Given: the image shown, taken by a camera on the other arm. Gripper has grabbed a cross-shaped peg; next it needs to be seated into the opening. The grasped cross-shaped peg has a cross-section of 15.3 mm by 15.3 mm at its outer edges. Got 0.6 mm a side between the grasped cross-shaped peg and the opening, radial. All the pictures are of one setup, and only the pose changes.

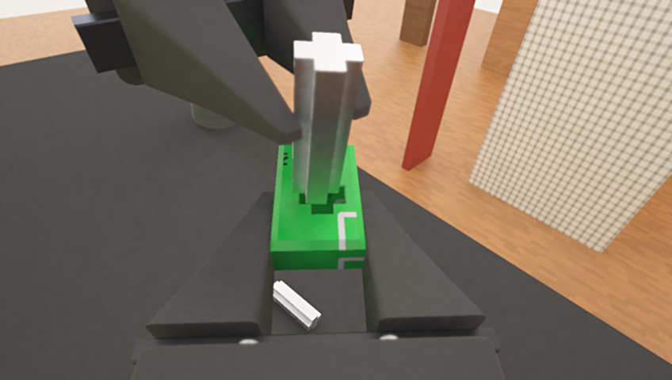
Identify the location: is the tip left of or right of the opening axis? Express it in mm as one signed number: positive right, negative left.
-2.4
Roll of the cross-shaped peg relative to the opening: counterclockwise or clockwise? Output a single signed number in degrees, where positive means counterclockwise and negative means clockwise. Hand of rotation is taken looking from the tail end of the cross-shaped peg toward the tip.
+2
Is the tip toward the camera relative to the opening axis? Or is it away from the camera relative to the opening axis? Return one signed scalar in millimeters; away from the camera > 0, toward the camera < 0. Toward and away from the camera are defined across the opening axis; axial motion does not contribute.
-0.8
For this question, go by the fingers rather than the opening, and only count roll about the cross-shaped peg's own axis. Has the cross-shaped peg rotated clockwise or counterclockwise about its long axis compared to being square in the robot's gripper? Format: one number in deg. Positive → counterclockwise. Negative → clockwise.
-28
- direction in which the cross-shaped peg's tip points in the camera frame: [-0.10, 0.61, 0.79]

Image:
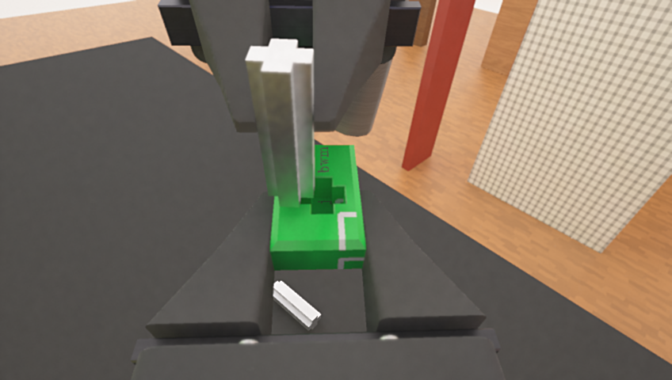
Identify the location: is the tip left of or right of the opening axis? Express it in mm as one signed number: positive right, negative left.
-10.4
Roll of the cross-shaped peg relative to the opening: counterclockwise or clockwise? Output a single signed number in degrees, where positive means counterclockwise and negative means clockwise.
-4
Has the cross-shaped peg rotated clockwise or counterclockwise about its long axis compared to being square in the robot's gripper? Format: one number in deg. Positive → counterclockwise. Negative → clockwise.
-4
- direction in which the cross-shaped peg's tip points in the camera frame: [-0.03, 0.66, 0.75]

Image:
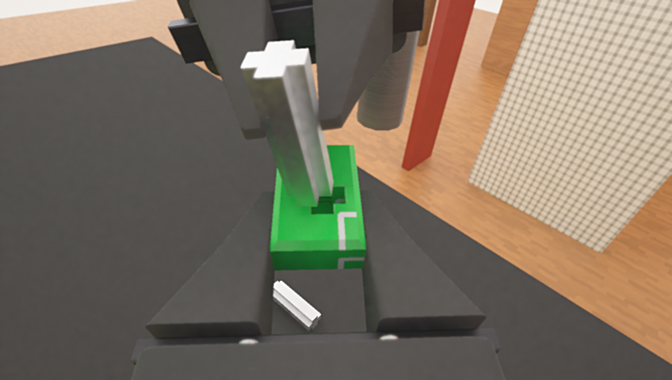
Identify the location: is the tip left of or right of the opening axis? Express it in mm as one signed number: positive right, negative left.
-3.9
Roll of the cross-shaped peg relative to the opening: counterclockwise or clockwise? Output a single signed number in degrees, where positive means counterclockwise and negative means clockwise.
-8
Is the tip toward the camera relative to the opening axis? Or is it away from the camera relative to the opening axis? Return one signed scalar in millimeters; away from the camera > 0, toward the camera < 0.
+0.2
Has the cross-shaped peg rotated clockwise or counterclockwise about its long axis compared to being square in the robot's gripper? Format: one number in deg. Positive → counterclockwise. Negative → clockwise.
-8
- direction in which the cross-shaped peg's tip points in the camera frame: [0.13, 0.63, 0.77]

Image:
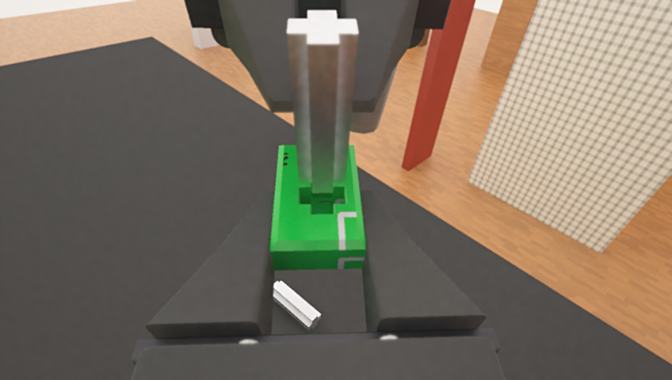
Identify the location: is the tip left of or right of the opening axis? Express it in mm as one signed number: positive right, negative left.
0.0
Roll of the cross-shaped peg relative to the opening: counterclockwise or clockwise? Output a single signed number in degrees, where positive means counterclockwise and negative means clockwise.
0
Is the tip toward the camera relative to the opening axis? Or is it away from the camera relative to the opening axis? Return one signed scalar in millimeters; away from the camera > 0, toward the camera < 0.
0.0
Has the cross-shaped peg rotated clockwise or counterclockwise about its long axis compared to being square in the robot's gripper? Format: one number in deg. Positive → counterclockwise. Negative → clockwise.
0
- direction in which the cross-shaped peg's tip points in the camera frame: [-0.02, 0.64, 0.77]

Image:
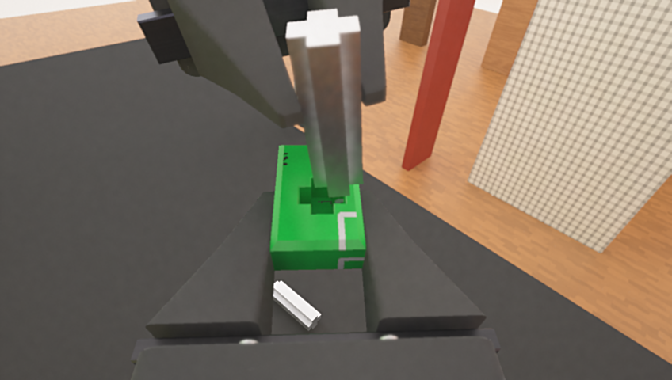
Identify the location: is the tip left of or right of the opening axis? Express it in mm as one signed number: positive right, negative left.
+5.4
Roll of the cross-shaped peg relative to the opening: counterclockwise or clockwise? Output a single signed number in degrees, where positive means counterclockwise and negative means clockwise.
-1
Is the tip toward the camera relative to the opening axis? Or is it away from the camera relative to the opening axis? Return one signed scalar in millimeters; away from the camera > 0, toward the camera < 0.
-2.5
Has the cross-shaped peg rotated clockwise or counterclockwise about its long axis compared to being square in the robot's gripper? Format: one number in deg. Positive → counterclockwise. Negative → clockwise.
-15
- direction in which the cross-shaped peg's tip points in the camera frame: [0.09, 0.63, 0.77]

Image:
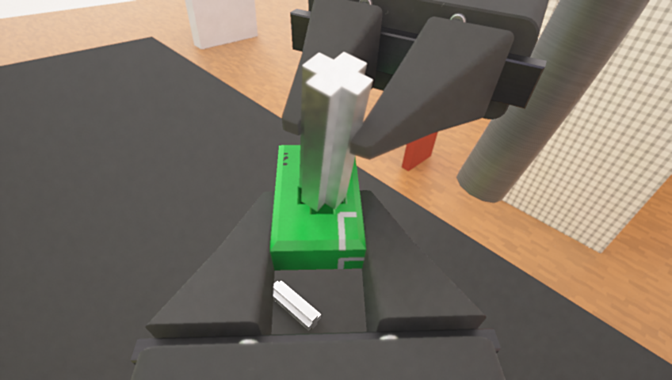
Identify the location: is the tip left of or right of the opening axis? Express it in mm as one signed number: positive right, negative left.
+0.1
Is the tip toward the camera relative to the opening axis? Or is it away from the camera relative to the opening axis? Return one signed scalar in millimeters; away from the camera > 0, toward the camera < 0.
-0.4
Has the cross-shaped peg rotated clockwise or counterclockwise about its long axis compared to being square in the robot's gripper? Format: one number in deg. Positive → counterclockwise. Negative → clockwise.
-6
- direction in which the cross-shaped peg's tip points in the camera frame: [-0.09, 0.57, 0.82]

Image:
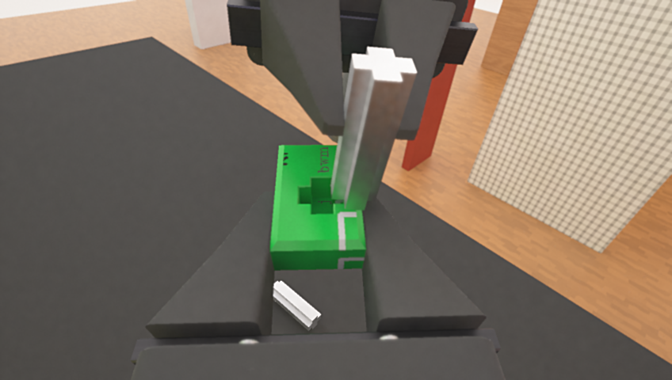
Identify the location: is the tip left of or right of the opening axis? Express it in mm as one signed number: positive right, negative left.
+10.8
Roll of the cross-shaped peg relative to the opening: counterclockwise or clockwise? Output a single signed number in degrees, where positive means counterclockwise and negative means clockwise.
0
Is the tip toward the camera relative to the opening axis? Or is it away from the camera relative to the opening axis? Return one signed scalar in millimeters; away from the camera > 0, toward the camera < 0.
+0.8
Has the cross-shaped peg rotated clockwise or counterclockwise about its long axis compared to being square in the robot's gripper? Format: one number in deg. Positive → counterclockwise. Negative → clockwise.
0
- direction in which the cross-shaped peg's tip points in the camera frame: [-0.11, 0.66, 0.75]

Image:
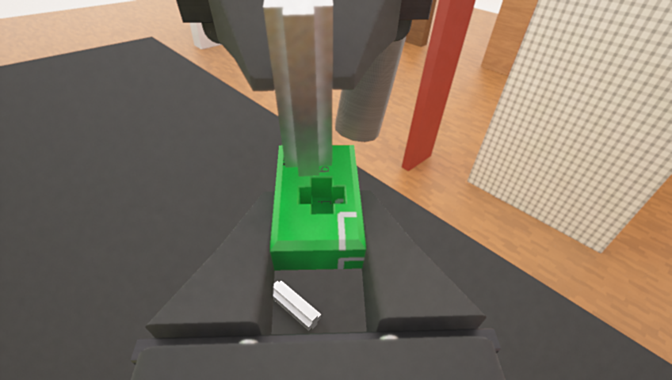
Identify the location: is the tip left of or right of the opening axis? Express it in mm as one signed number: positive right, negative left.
-4.4
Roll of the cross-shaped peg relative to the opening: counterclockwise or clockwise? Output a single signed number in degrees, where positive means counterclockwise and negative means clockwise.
+1
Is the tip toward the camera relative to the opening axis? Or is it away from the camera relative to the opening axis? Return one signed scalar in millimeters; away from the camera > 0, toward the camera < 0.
+4.5
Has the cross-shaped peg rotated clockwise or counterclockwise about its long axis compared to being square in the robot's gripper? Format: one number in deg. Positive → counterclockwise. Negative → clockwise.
+1
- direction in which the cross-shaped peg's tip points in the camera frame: [0.00, 0.67, 0.74]
